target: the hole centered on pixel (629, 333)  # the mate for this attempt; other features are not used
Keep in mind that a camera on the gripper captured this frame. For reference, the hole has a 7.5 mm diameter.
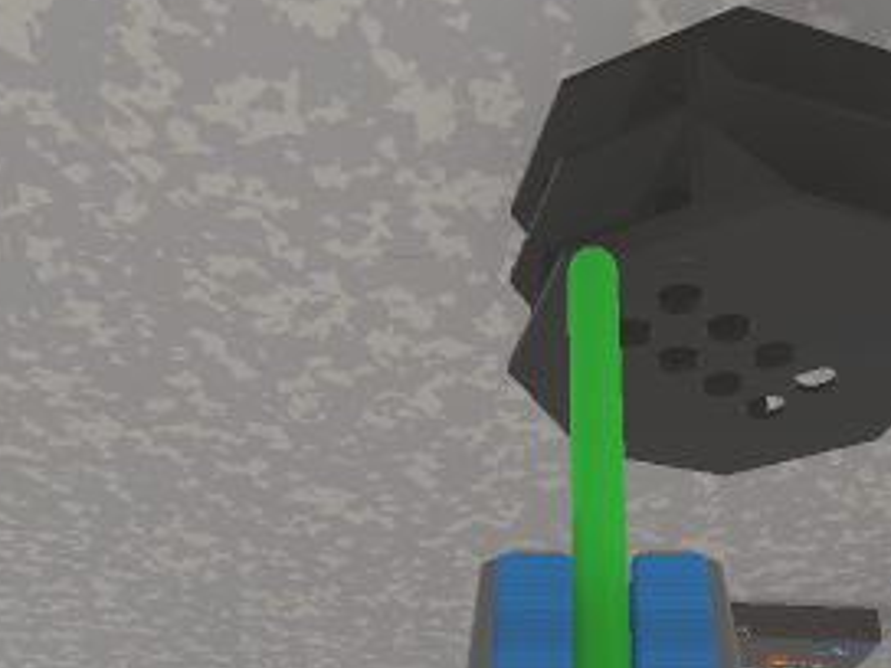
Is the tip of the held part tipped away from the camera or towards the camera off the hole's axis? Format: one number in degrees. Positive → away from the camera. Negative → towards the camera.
1
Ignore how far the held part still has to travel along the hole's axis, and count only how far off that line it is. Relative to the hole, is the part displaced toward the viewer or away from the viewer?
Toward the viewer
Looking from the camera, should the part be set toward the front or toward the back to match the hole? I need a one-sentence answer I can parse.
It should be set toward the back.
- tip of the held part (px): [592, 253]
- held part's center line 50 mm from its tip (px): [599, 568]
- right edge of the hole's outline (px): [653, 332]
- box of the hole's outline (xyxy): [606, 318, 653, 347]
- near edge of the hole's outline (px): [629, 318]
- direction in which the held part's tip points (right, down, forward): [-0.01, -0.91, 0.42]
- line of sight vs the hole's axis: 53 degrees
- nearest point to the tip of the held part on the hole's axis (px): [629, 338]
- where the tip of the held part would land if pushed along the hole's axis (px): [592, 247]
